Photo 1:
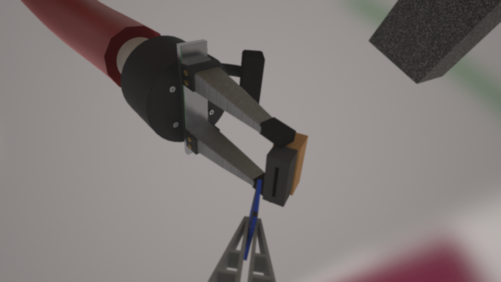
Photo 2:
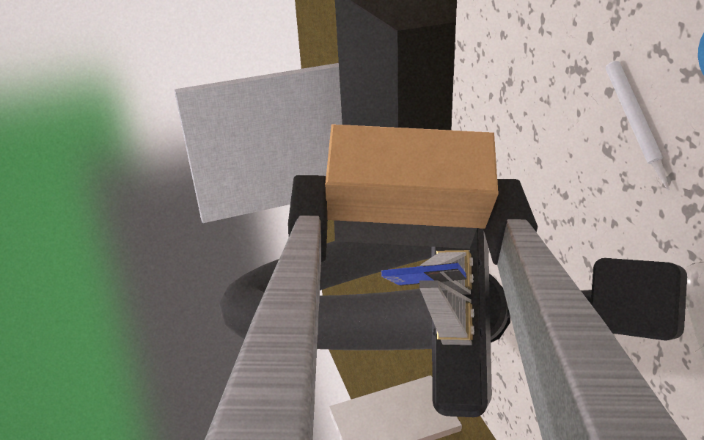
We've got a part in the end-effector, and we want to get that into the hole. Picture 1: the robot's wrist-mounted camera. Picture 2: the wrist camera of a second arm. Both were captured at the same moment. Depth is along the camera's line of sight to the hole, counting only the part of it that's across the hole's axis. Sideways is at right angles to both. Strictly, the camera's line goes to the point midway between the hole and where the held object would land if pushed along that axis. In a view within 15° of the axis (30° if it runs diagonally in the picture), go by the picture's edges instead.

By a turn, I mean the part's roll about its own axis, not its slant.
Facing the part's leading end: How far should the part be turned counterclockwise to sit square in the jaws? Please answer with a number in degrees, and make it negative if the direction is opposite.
-5.1
